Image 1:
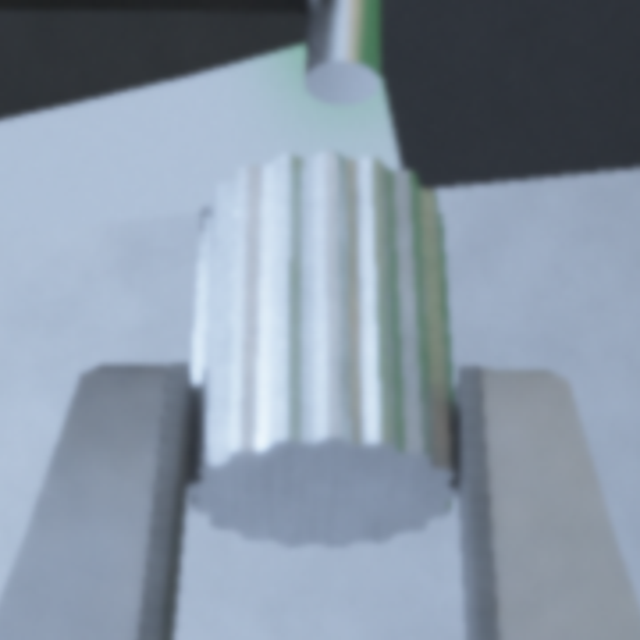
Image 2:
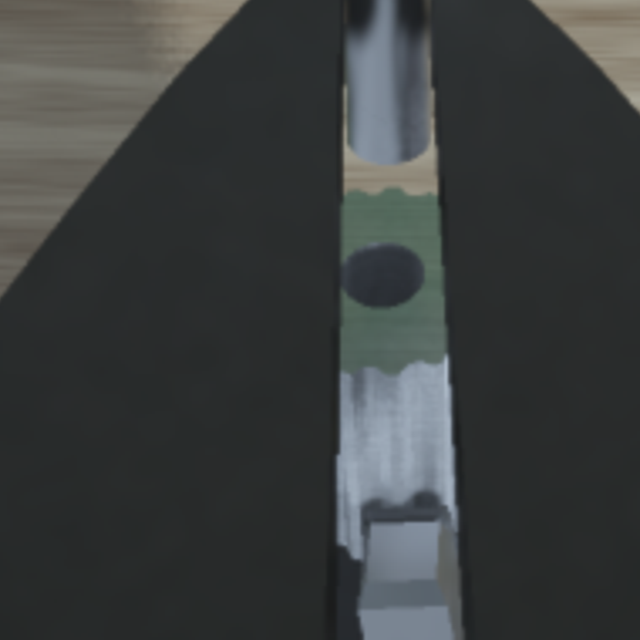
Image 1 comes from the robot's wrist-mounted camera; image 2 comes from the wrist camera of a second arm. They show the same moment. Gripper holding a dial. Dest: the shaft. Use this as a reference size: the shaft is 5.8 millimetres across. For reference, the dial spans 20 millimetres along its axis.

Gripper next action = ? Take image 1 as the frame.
Shift the dial 1.2 mm to the right and 0.6 mm nearer to the camera. Then push it straight on.
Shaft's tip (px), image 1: (341, 83)
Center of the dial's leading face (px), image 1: (321, 219)
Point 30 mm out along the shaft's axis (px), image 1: (331, 464)
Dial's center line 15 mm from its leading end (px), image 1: (323, 417)
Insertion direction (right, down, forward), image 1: [0.02, -0.76, 0.65]
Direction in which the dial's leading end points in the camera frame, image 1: [-0.01, -0.75, 0.66]
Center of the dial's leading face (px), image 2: (382, 274)
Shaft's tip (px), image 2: (389, 136)
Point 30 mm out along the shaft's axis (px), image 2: (395, 436)
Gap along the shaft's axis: 11.6 mm
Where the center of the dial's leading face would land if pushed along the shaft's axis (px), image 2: (379, 147)
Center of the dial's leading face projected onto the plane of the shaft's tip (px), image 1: (326, 87)

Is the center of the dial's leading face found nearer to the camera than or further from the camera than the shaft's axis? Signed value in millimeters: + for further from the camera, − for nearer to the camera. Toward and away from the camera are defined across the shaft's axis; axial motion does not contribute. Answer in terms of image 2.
-1.1

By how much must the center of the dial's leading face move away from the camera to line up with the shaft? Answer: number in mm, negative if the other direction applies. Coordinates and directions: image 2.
1.1
